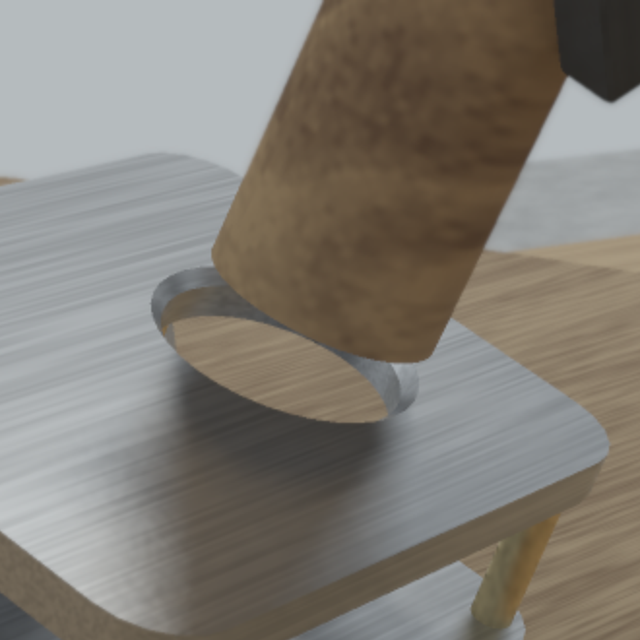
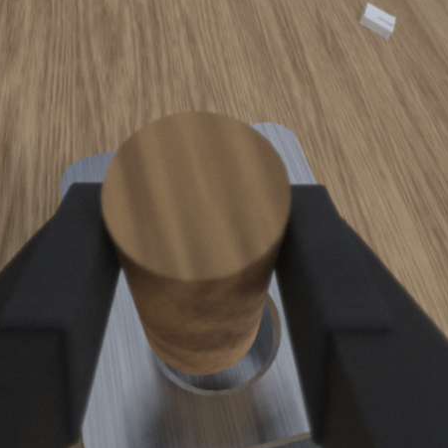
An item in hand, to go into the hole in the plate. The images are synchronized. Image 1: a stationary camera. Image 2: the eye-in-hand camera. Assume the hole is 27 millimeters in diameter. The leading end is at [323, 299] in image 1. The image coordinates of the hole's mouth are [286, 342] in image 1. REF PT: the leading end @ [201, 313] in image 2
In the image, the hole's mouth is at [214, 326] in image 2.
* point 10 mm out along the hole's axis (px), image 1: [316, 262]
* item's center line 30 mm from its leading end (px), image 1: [443, 42]
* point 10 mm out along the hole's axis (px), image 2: [213, 308]
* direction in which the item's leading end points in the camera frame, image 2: [-0.01, 0.54, 0.84]
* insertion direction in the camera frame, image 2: [0.02, 0.65, 0.76]
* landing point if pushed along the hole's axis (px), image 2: [202, 326]
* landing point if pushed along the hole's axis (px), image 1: [301, 356]

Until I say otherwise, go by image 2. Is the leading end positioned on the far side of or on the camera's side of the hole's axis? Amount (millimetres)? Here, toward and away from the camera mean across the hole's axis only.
far side, 0.3 mm

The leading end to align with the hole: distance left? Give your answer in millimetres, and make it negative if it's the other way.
-2.8

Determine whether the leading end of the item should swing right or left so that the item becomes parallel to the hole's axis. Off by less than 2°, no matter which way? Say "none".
none

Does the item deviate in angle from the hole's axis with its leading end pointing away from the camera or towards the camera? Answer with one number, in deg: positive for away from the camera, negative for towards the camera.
8

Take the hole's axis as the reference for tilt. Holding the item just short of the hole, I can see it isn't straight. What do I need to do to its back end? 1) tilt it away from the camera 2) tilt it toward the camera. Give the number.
1

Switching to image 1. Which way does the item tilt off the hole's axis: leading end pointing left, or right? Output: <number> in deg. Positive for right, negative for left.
-4
